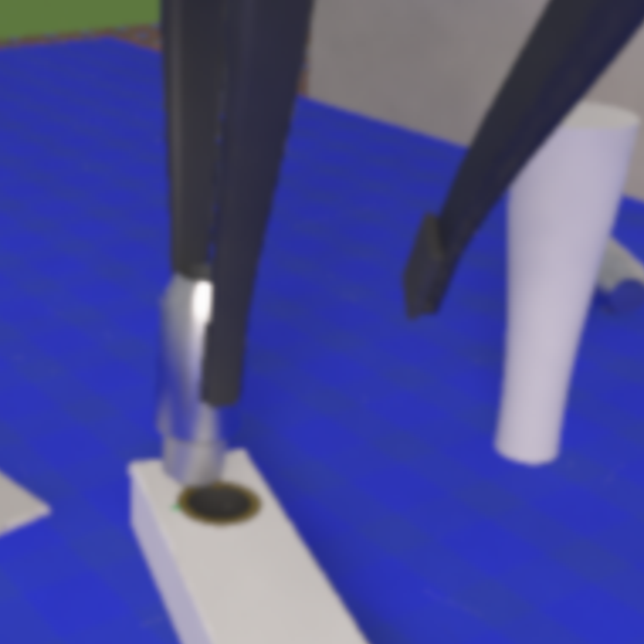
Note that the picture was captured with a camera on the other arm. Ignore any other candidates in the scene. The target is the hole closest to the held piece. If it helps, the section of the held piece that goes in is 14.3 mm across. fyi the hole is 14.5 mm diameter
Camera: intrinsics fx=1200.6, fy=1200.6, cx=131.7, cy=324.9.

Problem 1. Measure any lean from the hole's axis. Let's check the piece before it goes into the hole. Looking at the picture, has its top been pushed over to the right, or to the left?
Right
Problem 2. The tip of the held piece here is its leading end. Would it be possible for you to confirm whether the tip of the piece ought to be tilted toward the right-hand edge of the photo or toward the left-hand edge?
It ought to be tilted toward the right-hand edge.
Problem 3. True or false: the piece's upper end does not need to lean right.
true
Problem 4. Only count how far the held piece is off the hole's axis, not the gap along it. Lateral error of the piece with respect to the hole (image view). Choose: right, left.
Left
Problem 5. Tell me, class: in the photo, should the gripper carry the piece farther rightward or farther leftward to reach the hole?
It should carry it farther rightward.
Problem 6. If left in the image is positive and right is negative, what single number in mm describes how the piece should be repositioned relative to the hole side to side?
-6.1 mm
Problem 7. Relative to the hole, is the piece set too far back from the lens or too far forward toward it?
Too far back from the lens, 8.9 mm.
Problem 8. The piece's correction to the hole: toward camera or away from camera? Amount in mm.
Toward camera, 8.9 mm.
